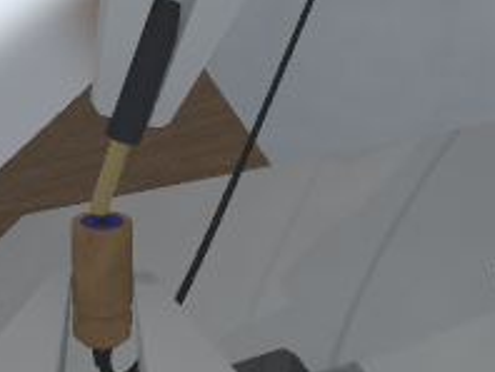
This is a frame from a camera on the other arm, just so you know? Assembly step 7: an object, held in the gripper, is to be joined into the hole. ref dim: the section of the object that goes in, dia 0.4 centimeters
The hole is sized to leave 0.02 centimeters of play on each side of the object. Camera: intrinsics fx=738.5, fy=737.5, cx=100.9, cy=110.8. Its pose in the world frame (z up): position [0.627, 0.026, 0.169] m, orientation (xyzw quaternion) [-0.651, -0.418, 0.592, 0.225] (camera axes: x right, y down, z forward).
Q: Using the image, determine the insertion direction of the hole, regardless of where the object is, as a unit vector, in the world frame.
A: [0.06, -0.58, -0.81]
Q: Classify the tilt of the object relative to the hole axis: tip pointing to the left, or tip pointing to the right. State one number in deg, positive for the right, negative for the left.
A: -17.3
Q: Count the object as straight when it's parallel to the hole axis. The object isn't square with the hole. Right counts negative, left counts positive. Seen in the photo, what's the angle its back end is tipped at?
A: -17.3°
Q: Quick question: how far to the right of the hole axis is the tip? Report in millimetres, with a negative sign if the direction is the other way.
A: -1.0
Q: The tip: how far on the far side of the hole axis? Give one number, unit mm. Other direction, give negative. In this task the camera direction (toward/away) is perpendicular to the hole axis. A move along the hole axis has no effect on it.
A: -0.4
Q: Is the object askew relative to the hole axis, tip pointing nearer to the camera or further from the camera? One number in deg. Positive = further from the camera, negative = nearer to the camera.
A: +4.4
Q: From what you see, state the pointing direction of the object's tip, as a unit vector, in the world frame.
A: [0.00, -0.80, -0.60]
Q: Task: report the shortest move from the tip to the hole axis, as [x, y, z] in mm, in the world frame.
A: [-0.4, 0.8, -0.6]
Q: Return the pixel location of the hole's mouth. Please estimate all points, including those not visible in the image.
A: (101,221)
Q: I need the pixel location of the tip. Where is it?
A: (97,213)
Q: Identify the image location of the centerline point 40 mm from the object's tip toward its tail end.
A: (156,37)
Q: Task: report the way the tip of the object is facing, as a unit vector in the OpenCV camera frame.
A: [-0.30, 0.91, 0.28]
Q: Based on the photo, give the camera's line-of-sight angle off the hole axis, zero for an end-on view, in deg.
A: 68.7°
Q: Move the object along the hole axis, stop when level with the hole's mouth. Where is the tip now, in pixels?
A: (97,222)
